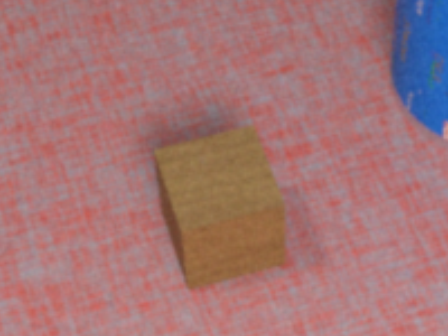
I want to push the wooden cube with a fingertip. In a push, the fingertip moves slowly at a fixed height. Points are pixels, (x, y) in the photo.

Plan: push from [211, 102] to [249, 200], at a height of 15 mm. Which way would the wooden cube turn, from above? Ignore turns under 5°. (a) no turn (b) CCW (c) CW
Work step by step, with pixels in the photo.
In the photo, it goes mostly down.
The center of mass is at [220, 208].
The push's line passes right of the center of mass.
Pushing down, right of the center of mass, turns it clockwise.
Answer: c
